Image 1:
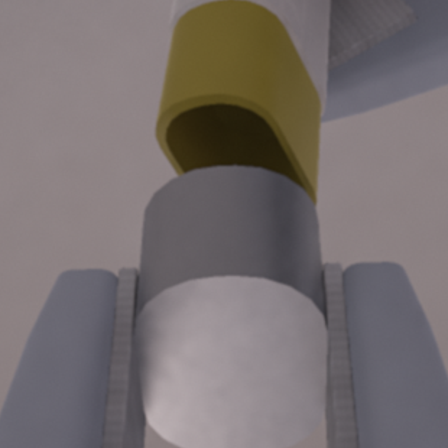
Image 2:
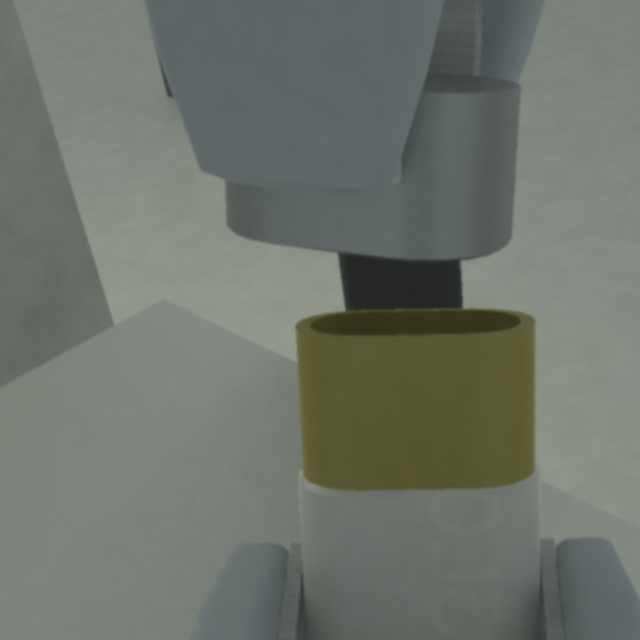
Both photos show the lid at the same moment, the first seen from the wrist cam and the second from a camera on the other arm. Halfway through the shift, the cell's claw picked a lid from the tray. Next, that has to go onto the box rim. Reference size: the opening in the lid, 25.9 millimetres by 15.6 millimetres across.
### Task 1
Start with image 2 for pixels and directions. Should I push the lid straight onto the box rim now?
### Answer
No. Swing the lid's rear end 3 degrees left and 7 degrees away from the camera, pivoting on its leading end. Roll it 20 degrees counterclockwise, as seen from its rear end. Shift the lid 5 mm right and 2 mm towards the camera. Then push it straight on.
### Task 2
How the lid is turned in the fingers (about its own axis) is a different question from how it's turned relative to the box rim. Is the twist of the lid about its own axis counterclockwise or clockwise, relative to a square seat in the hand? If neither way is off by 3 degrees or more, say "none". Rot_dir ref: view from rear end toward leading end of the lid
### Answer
none
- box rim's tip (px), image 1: (237, 169)
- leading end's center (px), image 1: (232, 260)
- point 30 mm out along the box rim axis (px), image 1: (211, 407)
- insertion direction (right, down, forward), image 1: [0.09, -0.71, 0.70]
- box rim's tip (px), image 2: (415, 322)
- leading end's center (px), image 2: (368, 231)
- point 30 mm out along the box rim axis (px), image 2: (407, 12)
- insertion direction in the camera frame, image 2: [0.02, 0.97, 0.23]
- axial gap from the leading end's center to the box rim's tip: 9 mm
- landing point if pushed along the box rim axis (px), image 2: (371, 319)
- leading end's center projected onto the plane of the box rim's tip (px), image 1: (239, 197)
